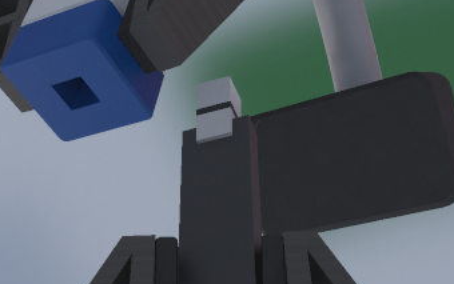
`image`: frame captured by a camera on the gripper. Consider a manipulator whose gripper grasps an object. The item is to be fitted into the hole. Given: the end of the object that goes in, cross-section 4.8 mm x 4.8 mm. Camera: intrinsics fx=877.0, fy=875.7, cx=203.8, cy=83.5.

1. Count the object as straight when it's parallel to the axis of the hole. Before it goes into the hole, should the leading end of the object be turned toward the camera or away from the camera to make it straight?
toward

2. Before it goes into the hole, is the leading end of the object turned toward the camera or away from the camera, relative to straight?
away

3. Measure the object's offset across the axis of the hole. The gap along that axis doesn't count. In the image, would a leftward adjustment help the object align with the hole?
Yes

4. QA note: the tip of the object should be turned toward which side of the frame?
Right

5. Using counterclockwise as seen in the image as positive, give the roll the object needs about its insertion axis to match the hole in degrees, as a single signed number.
9

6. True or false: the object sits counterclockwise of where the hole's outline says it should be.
False.

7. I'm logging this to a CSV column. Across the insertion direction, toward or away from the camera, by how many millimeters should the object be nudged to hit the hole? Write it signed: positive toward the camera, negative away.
-10
